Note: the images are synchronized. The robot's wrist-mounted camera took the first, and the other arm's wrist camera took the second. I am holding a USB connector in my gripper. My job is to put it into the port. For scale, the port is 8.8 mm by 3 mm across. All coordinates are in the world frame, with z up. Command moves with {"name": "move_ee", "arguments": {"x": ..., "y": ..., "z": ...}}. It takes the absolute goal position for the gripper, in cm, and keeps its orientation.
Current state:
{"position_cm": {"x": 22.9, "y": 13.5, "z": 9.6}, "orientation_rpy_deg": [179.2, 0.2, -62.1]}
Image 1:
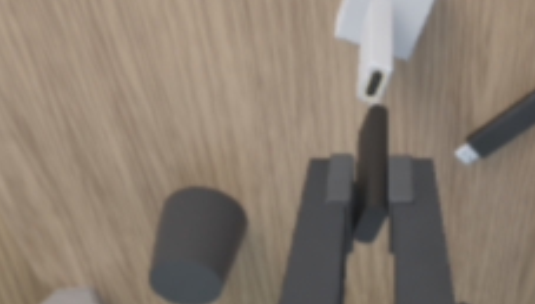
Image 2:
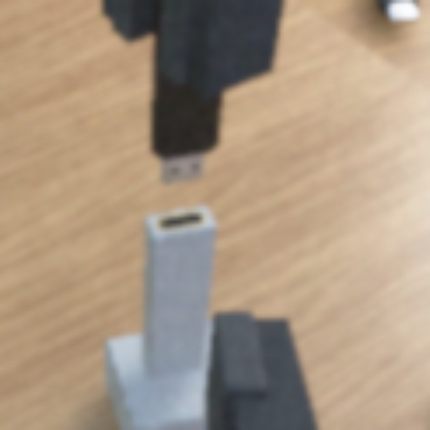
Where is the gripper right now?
{"x": 22.9, "y": 13.5, "z": 9.6}
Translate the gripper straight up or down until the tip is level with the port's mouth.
{"name": "move_ee", "arguments": {"x": 22.9, "y": 13.5, "z": 8.5}}
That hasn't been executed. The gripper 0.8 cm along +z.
{"name": "move_ee", "arguments": {"x": 22.9, "y": 13.5, "z": 10.4}}
